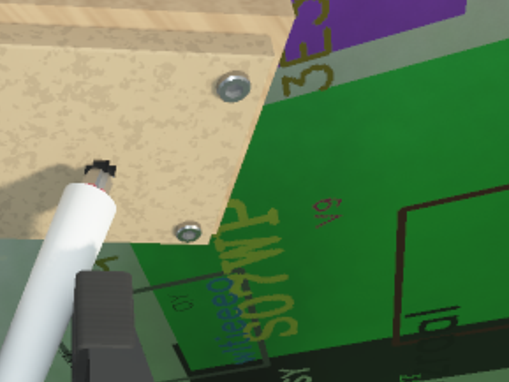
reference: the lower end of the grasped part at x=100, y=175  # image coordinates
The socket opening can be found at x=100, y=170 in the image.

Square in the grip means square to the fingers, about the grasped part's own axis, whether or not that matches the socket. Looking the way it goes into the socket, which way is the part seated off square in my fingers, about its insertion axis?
Counterclockwise
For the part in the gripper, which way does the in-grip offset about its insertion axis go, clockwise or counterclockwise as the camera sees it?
counterclockwise
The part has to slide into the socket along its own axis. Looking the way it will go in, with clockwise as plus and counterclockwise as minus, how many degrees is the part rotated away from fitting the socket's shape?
-23.5°
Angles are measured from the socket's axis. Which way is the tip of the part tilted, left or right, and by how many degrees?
Right, 21.0 degrees
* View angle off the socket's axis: 46.2°
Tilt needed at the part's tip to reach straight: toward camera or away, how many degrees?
Away, 9.4°
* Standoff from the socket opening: 1.1 mm
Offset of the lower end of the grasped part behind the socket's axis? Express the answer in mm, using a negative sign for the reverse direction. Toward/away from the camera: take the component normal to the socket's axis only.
0.0
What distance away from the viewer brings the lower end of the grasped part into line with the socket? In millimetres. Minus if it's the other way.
0.0
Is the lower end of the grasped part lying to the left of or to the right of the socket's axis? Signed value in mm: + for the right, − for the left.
0.0
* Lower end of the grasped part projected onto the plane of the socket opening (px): x=100, y=171
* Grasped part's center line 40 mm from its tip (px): x=23, y=362
